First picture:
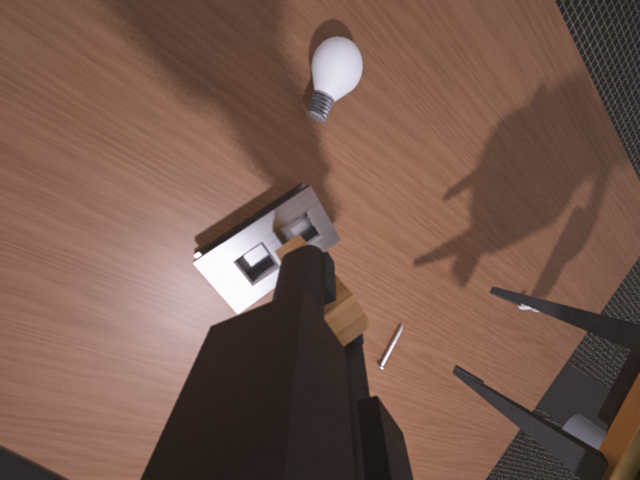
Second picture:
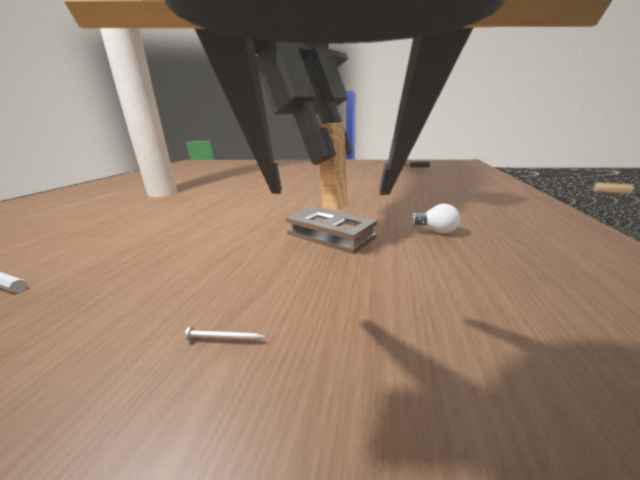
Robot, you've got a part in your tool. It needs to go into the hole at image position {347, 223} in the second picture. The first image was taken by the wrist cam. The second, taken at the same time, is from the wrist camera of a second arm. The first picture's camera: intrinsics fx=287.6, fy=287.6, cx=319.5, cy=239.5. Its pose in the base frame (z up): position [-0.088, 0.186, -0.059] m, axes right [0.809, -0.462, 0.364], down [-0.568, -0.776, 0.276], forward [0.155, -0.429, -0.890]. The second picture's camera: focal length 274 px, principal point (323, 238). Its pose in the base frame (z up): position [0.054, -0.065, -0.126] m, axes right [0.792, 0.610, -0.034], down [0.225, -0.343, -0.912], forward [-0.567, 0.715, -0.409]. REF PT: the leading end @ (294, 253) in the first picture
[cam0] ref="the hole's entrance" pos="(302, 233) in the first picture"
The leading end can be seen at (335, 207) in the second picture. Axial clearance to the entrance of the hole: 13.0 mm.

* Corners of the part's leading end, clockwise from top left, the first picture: (275, 250), (298, 235), (311, 256), (289, 270)
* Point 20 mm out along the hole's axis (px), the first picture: (314, 242)
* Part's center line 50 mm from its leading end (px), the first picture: (326, 299)
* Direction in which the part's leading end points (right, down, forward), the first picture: [-0.33, -0.31, 0.89]
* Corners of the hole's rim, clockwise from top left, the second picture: (334, 224), (344, 218), (360, 222), (350, 228)
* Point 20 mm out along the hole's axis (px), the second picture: (347, 201)
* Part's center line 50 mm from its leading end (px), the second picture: (331, 146)
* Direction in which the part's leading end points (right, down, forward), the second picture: [0.07, 0.92, 0.38]
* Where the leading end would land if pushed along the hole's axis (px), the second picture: (335, 221)
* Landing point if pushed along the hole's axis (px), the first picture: (287, 246)

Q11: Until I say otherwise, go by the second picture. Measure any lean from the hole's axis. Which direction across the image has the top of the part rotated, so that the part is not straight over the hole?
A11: Left

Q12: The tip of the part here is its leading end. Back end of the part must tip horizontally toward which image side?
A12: Right

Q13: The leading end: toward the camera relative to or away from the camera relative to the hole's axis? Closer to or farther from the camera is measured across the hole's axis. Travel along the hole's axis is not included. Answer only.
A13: Away

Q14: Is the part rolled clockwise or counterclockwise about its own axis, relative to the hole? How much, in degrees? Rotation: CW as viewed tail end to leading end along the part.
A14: 0 deg

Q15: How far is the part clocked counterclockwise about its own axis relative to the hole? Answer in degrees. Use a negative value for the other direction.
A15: 0

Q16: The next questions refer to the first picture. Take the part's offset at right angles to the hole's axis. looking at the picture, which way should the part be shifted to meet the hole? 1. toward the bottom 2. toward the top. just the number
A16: 2

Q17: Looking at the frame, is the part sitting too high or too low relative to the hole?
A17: Too low
